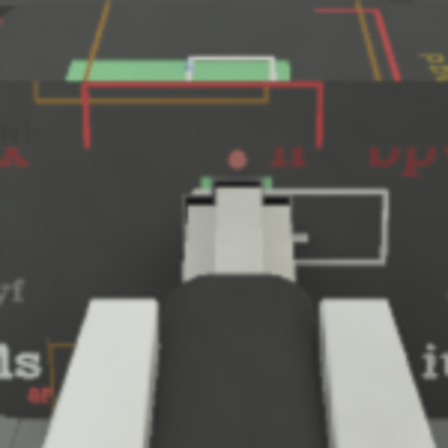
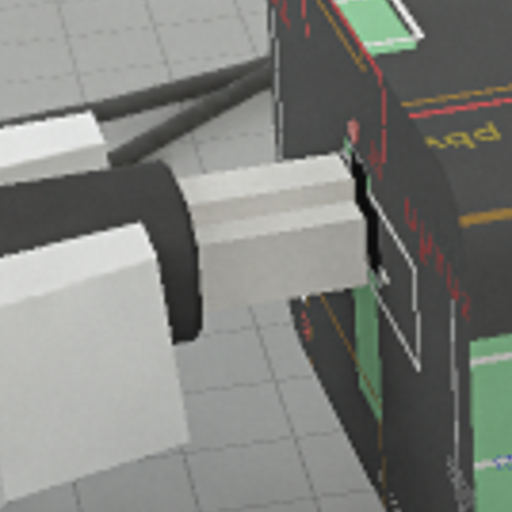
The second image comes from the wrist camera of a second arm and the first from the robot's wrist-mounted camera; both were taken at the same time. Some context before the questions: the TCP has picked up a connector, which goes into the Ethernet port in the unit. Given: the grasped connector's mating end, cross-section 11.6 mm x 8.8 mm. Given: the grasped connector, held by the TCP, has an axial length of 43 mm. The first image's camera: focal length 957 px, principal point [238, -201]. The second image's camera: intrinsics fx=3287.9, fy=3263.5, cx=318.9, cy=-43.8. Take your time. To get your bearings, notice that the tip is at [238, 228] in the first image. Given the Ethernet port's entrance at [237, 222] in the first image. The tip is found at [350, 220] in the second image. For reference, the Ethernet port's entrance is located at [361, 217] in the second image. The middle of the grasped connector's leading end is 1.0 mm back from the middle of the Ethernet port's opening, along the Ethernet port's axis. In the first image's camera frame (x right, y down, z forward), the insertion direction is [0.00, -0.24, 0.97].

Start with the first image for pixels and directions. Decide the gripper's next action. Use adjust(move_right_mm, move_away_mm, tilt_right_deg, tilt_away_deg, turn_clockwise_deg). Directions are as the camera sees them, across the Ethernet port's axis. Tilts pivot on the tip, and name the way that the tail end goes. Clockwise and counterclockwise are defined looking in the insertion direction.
adjust(-0.2, 0.0, 0, 0, 0)
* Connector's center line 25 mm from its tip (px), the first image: [238, 413]
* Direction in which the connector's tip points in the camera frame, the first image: [0.00, -0.24, 0.97]
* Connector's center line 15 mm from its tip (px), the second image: [182, 248]
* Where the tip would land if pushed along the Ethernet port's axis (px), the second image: [361, 218]
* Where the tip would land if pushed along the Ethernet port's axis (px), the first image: [238, 222]

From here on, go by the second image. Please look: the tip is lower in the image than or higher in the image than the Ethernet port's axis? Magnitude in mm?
Lower, 0.1 mm

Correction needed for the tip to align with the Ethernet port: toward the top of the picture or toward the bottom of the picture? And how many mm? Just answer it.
Up, 0.1 mm
